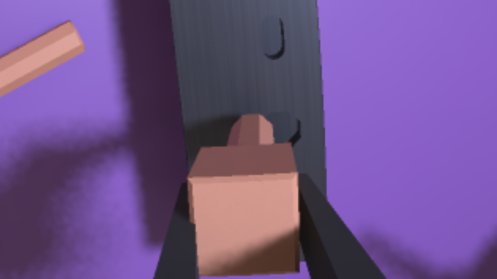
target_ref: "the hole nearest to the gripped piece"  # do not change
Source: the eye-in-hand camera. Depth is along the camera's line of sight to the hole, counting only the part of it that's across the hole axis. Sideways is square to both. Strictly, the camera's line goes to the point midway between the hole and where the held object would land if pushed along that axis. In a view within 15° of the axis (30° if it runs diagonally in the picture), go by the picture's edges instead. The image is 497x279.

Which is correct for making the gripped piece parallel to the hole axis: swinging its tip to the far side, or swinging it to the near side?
Near side
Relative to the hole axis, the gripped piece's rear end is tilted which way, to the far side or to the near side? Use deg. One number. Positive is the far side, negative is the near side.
-10
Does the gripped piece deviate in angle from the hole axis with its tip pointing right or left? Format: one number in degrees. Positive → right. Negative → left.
3
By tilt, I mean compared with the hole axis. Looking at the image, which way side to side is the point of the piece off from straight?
Right
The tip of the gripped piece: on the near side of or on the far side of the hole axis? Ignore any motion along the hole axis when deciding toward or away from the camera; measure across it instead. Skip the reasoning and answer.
Near side
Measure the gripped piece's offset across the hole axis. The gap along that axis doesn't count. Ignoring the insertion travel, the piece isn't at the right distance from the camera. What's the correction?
Move it farther from the camera.
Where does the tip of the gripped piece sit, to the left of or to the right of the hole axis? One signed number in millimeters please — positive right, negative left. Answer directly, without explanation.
-9.6
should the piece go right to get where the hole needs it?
yes
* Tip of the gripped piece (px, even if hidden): (252, 133)
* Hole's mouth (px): (279, 131)
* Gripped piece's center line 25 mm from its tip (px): (251, 149)
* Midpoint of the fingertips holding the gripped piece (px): (245, 200)
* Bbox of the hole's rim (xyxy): [258, 111, 300, 151]
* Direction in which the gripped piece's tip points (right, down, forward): [0.14, -0.01, 0.99]
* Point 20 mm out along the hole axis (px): (287, 151)
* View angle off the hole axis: 21°
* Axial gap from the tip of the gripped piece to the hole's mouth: 11.7 mm
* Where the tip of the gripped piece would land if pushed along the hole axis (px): (249, 122)
